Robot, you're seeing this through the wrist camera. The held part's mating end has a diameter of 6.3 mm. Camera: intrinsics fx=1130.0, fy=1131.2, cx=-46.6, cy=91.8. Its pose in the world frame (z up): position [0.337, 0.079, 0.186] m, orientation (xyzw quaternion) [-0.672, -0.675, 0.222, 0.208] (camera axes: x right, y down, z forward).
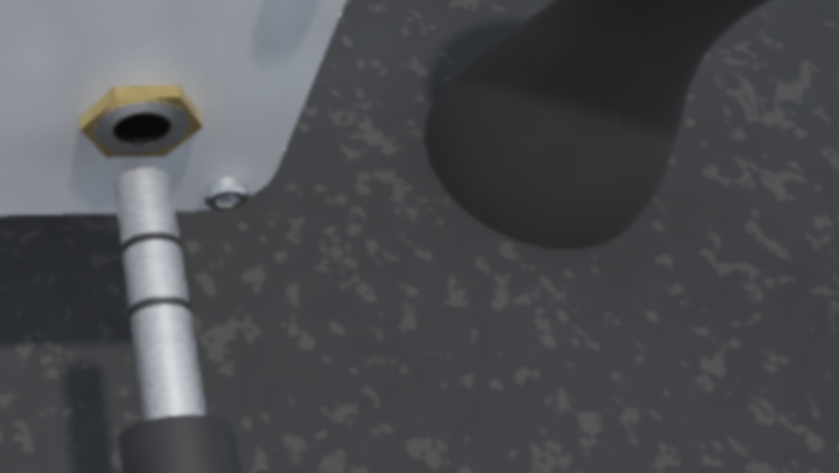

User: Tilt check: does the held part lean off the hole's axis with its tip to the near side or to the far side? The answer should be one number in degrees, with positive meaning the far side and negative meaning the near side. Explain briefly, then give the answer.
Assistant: If it were straight, the held part would be seen about 59° from end-on
It's seen about 59° from end-on
Its tail end leans 59 - 59 = 0°
Answer: 0

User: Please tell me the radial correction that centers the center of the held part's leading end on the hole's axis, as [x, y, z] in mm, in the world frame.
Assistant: [0.0, 0.0, 4.4]

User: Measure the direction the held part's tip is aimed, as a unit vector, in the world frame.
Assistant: [-1.00, -0.03, 0.00]

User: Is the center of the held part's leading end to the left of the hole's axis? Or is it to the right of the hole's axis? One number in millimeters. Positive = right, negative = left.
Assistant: -0.7

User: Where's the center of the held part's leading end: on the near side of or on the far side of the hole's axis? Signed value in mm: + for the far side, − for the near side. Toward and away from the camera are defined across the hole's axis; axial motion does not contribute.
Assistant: +4.3

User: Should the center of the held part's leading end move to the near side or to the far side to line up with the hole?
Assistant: near side
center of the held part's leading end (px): [141, 175]
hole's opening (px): [141, 128]
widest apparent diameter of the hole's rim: 59 px
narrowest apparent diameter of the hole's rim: 32 px
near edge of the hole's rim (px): [139, 112]
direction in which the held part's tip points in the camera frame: [-0.02, -0.81, 0.58]

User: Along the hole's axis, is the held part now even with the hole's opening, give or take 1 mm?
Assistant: no
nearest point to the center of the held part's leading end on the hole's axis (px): [145, 155]
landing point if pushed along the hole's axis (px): [137, 149]
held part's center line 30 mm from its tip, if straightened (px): [174, 435]
